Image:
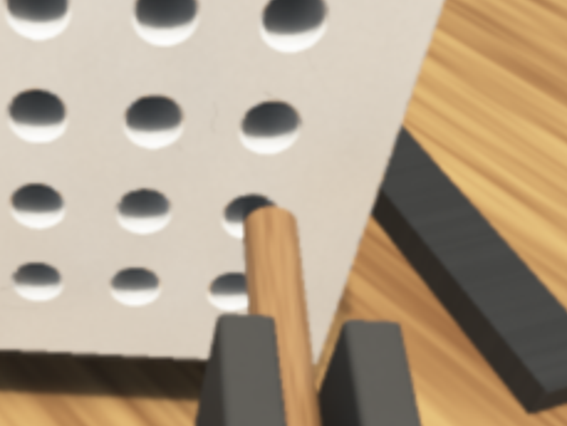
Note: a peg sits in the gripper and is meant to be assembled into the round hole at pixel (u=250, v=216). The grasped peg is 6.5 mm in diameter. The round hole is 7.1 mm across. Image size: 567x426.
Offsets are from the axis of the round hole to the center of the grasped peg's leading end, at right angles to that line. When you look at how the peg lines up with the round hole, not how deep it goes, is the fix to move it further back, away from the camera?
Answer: Yes
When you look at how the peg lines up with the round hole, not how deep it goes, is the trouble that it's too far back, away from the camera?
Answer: No
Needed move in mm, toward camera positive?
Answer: -11.6 mm
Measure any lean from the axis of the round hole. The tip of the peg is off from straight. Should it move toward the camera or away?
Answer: away
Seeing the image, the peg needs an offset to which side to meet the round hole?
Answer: The left
